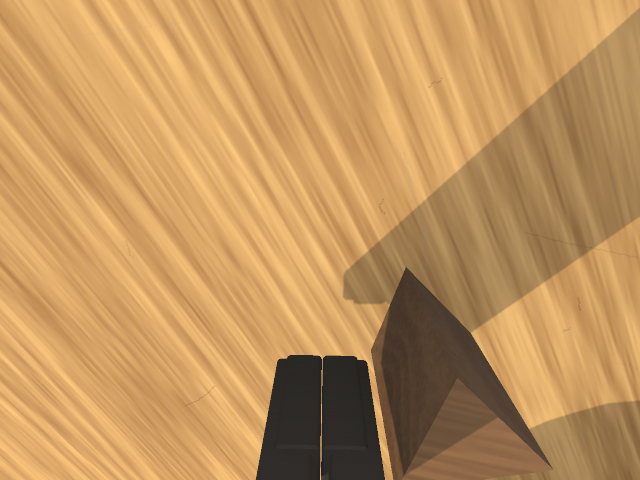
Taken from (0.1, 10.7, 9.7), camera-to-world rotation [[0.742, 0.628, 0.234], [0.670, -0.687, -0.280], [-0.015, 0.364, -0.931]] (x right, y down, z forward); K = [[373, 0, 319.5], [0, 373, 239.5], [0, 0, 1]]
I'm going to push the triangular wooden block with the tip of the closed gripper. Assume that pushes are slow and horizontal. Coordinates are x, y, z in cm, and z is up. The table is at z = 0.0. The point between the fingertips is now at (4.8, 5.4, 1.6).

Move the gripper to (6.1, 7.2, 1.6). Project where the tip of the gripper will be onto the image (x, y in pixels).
(406, 360)

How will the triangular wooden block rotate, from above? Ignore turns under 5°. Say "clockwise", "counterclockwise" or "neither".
counterclockwise
